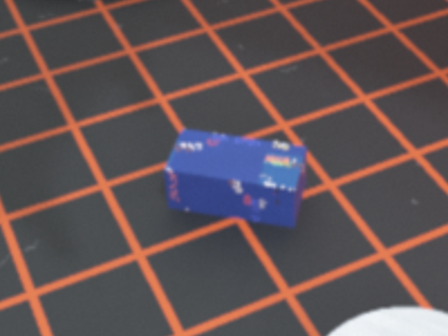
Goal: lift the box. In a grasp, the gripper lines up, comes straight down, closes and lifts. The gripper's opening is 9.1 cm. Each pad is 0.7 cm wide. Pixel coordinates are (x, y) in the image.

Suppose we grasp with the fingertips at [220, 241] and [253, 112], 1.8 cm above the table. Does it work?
Yes.
